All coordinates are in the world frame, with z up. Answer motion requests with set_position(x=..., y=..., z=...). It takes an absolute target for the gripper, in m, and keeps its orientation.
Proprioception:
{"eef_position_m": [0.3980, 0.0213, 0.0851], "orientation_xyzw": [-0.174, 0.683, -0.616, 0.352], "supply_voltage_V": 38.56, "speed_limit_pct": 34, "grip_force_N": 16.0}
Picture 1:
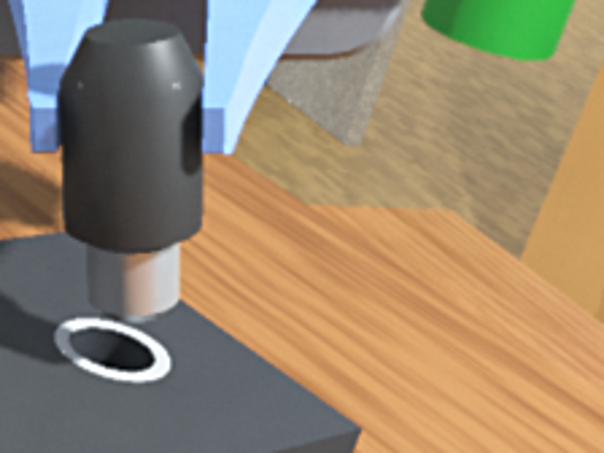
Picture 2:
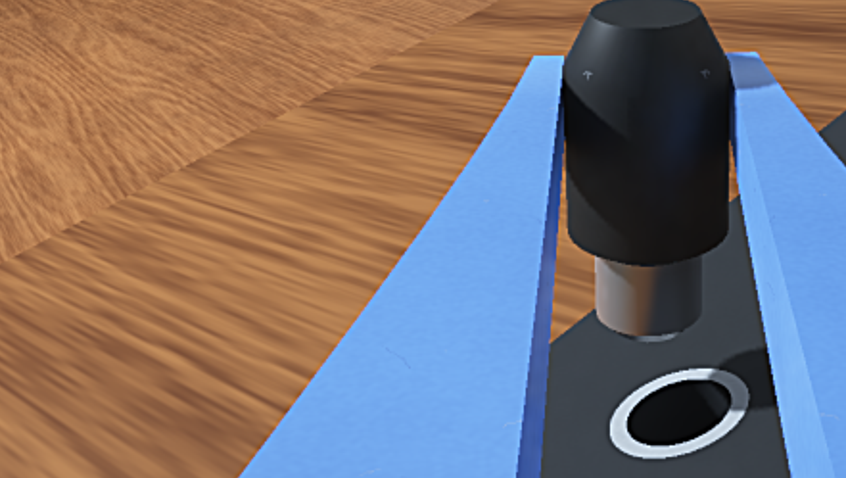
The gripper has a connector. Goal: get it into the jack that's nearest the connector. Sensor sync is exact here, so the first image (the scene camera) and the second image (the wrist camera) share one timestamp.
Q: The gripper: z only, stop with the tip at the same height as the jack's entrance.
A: set_position(x=0.3980, y=0.0213, z=0.0747)
